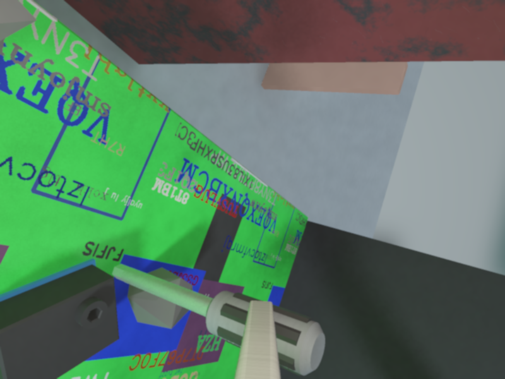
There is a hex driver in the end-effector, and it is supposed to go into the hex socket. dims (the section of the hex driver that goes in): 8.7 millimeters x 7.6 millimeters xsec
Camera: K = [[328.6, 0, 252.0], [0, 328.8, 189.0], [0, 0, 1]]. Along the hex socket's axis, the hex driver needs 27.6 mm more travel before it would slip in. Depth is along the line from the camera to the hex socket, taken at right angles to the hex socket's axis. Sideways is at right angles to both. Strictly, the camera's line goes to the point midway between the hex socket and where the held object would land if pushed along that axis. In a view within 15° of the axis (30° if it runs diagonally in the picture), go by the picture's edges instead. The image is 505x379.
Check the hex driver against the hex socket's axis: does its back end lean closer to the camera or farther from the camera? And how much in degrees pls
closer, 4.4 degrees

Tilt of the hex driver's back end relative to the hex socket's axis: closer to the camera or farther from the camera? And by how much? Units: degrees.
closer, 4.4 degrees

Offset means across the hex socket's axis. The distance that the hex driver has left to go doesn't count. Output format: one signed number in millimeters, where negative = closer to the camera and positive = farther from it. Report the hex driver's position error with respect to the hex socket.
-32.4

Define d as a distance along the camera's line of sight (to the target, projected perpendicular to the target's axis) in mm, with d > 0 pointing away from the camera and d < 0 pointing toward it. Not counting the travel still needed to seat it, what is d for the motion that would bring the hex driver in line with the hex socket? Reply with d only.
32.4

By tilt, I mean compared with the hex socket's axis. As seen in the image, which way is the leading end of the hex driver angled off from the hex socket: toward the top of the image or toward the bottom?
bottom

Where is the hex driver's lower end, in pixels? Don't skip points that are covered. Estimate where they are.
(118, 270)

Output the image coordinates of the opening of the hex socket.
(94, 314)

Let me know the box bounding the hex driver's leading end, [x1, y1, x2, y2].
[112, 264, 123, 276]

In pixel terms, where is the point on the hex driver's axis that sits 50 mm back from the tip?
(175, 293)

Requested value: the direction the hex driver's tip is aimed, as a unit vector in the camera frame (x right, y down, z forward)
[-0.82, -0.10, 0.56]

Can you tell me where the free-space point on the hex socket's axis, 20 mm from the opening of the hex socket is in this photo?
(111, 327)

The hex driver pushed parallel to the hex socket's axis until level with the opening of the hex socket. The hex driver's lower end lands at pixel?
(92, 256)
